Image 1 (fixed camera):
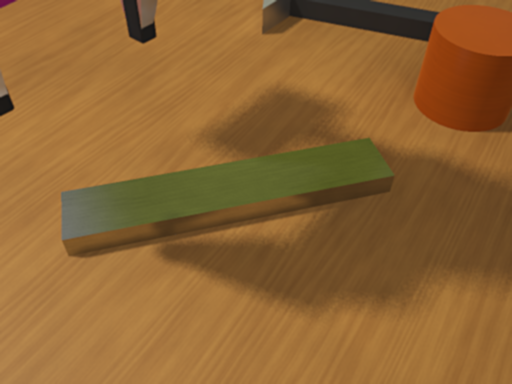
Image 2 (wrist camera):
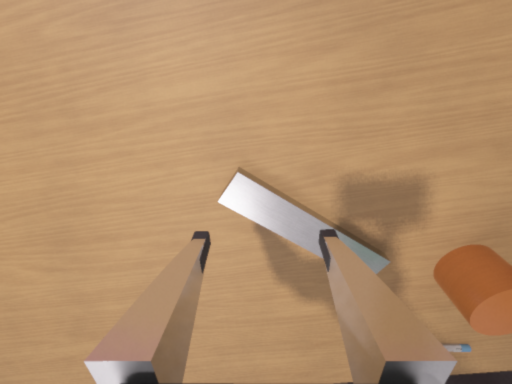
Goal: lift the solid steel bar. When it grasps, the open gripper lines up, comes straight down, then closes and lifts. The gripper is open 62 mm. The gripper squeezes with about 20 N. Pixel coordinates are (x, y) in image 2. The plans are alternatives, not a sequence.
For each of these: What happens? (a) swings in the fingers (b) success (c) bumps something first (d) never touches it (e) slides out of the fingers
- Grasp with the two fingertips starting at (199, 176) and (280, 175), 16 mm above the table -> d
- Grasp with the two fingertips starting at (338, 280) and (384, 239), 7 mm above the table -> a
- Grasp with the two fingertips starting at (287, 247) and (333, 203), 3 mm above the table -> b
